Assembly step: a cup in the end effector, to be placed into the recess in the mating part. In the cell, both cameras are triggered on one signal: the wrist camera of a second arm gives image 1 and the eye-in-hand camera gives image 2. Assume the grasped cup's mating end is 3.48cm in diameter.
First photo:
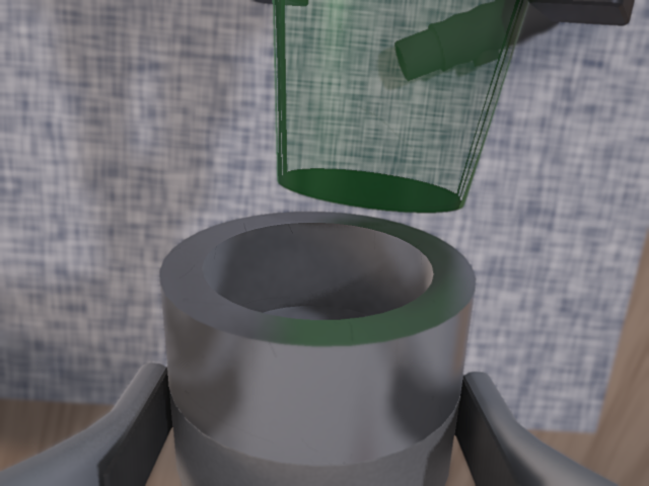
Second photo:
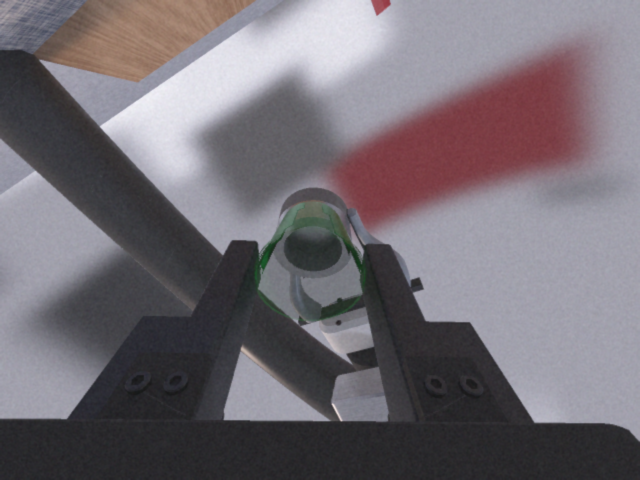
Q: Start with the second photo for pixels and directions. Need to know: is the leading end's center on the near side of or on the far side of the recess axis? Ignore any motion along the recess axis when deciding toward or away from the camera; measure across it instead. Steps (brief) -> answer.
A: The second photo: leading end at (311, 230), recess at (312, 250)
The first photo: leading end at (370, 190), recess at (317, 262)
Let g be the gap along the axis, d the offset away from the second photo's camera, and s the offset to the right in the second photo
s ≈ -1.2 mm
In the second photo it looks -11.2 mm out along the axis: 0.65 g + 0.76 d = -11.2
In the first photo it looks 13.8 mm out along the axis: 0.91 g - 0.36 d - 0.21 s = 13.8
Solving: g = 6.8 mm, d = -20.5 mm
Final answer: near side
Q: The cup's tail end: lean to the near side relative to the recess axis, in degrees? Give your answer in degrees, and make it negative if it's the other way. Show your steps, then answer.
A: Leading end at (311, 230)
30 mm back along its center line: (311, 260)
If it were straight, that would be at (309, 267)
The difference has a component of 7.0 px to the near side
At about 1.55 px/mm, that's 7.0 / 1.55 = 4.5 mm
Its tail end leans asin(4.5 / 30) = 9° that way, so its leading end points to the far side
Final answer: +9
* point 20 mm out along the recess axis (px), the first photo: (321, 141)
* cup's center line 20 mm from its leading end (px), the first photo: (385, 79)
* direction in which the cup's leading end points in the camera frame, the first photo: [-0.11, 0.95, 0.28]
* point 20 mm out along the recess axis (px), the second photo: (311, 273)
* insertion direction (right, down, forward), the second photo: [0.01, -0.62, 0.79]
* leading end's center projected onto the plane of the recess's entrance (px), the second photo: (312, 223)
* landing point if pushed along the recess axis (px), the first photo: (367, 224)
